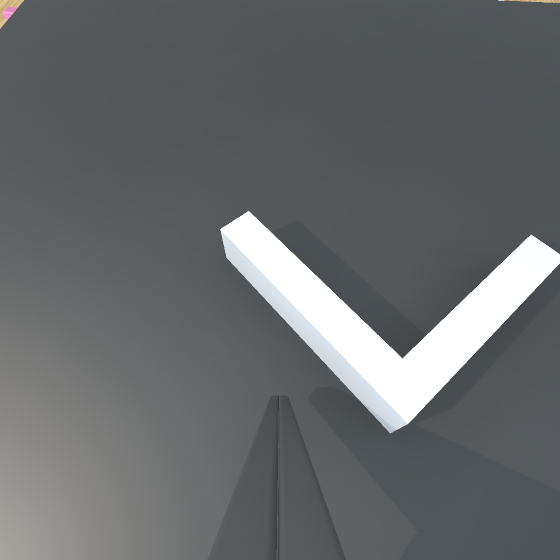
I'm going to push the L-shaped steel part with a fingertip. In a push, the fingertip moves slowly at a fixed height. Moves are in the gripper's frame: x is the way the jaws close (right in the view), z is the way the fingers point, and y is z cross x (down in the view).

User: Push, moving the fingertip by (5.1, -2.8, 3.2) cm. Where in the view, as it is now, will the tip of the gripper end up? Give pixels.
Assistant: (385, 311)

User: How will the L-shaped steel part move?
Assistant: It slides along with almost no turn.
